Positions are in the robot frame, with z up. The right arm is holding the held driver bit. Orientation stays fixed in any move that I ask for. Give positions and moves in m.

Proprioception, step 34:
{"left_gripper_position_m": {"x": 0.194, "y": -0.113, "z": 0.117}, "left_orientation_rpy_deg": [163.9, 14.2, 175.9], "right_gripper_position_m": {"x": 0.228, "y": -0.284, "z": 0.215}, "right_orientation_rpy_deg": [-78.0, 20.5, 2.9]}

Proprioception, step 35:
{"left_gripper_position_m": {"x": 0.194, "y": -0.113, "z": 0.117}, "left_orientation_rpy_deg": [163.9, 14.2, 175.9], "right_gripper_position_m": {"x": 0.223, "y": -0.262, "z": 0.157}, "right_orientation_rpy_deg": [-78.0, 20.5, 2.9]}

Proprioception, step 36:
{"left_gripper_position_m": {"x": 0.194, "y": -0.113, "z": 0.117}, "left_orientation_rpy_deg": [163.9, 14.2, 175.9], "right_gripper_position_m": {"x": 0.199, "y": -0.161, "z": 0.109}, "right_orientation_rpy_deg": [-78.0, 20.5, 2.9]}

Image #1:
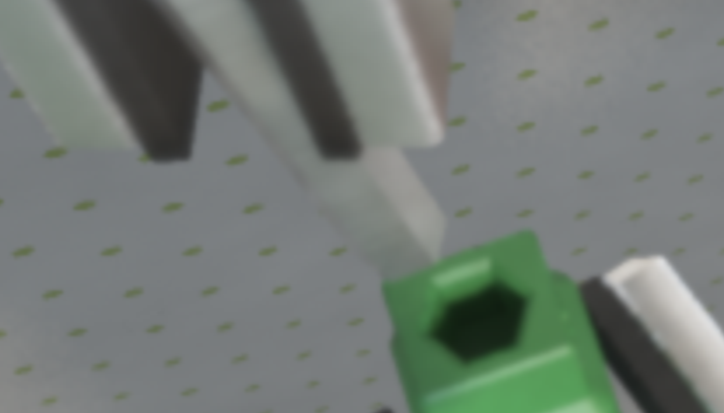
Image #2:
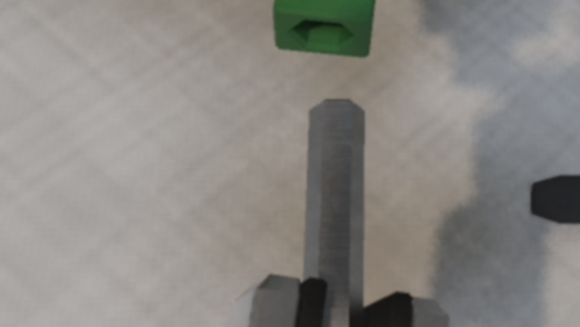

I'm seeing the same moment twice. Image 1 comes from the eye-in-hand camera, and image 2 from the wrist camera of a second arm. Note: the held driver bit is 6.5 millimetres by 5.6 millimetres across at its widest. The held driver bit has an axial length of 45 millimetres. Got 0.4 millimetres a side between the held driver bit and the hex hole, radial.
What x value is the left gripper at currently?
0.194
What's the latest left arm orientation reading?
[163.9, 14.2, 175.9]
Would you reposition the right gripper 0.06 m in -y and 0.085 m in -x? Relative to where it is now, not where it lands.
{"x": -0.085, "y": -0.060, "z": 0.000}
